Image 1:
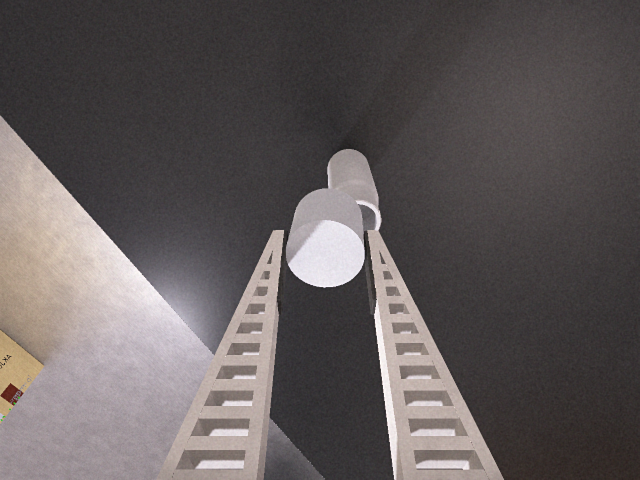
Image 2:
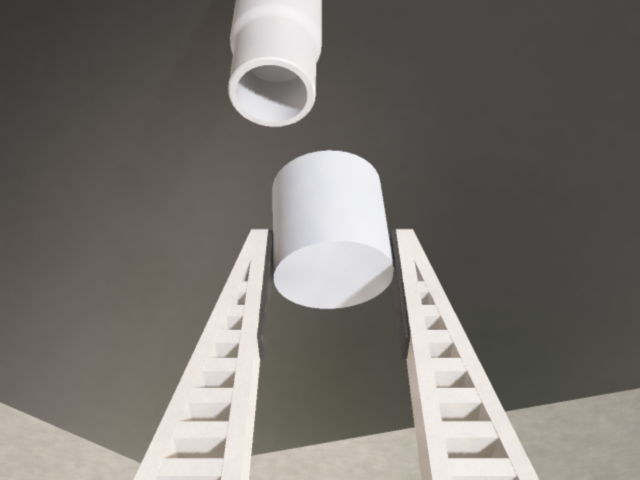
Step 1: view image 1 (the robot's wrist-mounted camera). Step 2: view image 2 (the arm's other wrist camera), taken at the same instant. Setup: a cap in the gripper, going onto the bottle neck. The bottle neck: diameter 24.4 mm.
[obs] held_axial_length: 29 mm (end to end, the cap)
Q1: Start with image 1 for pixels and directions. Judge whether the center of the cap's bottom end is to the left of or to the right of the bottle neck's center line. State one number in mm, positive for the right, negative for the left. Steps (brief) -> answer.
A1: Leading end at (328, 219), bottle neck at (357, 222)
Gap along the axis ≈ 23.2 mm
Pushed straight on, it lands at (327, 197)
Its miss has a component of 27.0 px to the left
Scale that way ≈ 2.02 px/mm
Offset = 27.0 / 2.02 = 13.4 mm
Final answer: -13.4

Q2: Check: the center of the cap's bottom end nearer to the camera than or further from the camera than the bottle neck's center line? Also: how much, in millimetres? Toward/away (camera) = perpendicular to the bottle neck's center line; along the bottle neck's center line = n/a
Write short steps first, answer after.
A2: Image 1: leading end at (328, 219), bottle neck at (357, 222)
Image 2: leading end at (326, 188), bottle neck at (271, 94)
Let g be the gap along the axis, d the offset away from image 1's camera, and s the offset to the right in image 1
s ≈ -13.4 mm
In image 1 it looks -3.3 mm out along the axis: 0.48 g + 0.88 d + 0.06 s = -3.3
In image 2 it looks 23.6 mm out along the axis: 0.63 g - 0.75 d + 0.2 s = 23.6
Solving: g = 23.2 mm, d = -15.5 mm
Final answer: 15.5 mm nearer

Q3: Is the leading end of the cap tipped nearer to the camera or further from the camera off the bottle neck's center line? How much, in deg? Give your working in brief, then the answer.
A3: If it were straight, the cap would be seen about 28° from end-on
It's seen about 27° from end-on
Its back end leans 28 - 27 = 1° nearer to the camera, so its leading end points further from the camera
Final answer: 1° further
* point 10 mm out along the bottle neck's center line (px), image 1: (358, 231)
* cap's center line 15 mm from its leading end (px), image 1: (326, 236)
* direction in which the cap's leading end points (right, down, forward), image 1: [0.06, -0.50, 0.86]
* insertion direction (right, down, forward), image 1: [0.00, -0.51, 0.86]
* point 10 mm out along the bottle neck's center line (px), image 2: (270, 118)
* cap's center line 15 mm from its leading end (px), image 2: (330, 231)
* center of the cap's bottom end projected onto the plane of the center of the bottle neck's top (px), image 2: (326, 131)

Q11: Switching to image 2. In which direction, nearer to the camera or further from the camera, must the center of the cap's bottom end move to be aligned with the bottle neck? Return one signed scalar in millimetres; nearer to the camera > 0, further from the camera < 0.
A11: 12.7

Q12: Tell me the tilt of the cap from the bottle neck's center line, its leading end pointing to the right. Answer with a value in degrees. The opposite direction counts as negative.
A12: -4

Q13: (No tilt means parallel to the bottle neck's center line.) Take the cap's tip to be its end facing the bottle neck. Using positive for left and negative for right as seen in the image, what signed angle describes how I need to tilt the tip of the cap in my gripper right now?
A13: -4°
